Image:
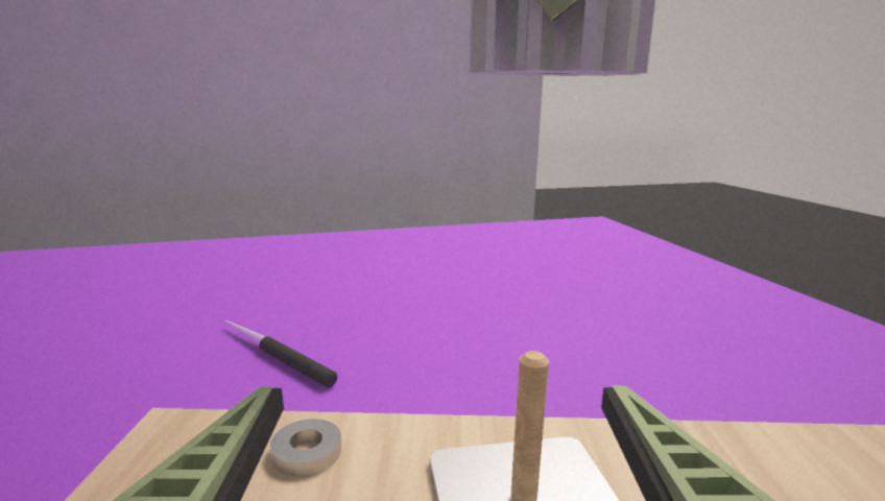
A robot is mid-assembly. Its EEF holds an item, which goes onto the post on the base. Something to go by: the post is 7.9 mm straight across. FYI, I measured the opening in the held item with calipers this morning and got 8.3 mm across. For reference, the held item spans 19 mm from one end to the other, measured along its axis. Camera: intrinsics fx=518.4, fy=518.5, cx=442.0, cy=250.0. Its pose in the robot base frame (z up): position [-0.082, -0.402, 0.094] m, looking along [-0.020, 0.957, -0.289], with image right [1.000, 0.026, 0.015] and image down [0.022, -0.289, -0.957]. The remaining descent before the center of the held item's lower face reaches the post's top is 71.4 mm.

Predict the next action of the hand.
It's lined up and straight, so slide it straight on.
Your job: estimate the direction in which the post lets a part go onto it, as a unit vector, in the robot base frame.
[0.00, 0.00, -1.00]
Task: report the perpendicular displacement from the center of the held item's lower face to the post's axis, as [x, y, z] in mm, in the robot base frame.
[0.1, 0.0, 0.0]
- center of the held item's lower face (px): (554, 73)
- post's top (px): (534, 355)
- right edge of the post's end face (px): (543, 356)
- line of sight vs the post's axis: 62°
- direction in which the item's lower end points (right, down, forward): [-0.01, 0.96, 0.29]
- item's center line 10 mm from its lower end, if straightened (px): (558, 26)
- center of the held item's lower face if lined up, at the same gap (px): (555, 73)
